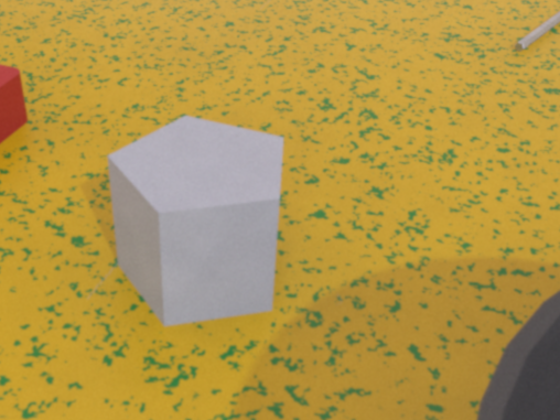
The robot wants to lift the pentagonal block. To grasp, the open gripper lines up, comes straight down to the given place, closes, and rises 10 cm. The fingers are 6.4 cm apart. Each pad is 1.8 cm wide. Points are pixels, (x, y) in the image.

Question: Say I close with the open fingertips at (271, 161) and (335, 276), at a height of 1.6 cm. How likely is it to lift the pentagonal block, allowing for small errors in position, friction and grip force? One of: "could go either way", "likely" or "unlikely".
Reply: unlikely
